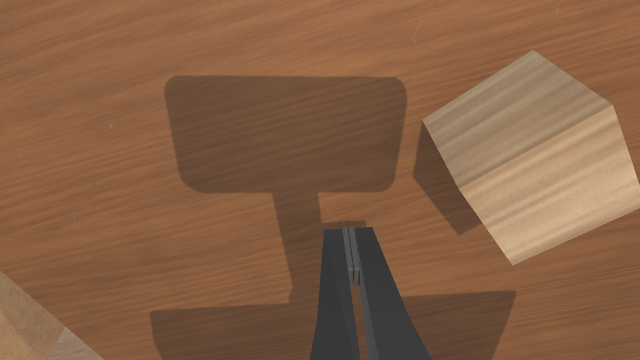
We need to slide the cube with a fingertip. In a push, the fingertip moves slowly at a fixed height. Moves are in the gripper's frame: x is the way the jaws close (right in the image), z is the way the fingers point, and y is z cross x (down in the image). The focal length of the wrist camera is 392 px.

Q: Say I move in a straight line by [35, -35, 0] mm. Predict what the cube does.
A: It slides, and turns clockwise by about 25° (seen from above).
